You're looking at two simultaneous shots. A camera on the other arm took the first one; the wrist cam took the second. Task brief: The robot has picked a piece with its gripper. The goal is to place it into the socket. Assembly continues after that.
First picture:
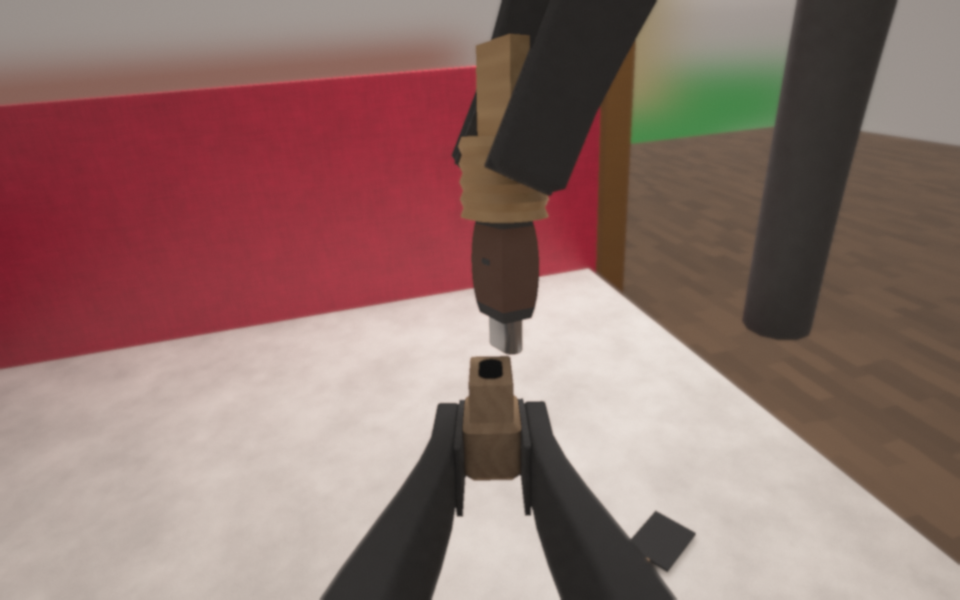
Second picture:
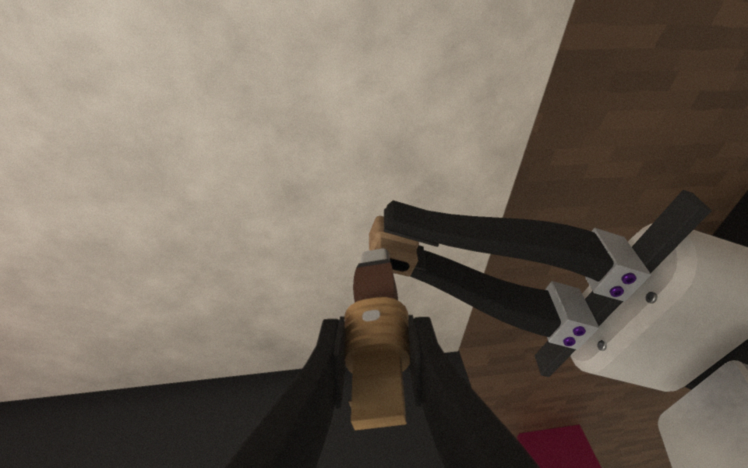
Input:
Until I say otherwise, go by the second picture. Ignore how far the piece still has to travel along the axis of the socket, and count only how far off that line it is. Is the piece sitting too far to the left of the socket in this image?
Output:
Yes

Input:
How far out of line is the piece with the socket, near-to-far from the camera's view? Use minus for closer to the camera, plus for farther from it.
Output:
-7 mm

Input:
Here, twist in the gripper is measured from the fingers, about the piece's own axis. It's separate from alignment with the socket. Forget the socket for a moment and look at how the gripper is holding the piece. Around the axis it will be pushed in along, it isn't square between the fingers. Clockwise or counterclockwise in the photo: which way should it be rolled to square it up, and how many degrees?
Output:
clockwise, 10 degrees

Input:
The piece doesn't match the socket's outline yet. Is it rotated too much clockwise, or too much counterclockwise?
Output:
It's rotated too much counterclockwise.

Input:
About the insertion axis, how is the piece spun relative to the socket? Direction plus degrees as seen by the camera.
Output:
CCW 30°

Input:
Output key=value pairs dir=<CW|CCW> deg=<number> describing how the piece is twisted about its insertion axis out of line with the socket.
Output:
dir=CCW deg=30
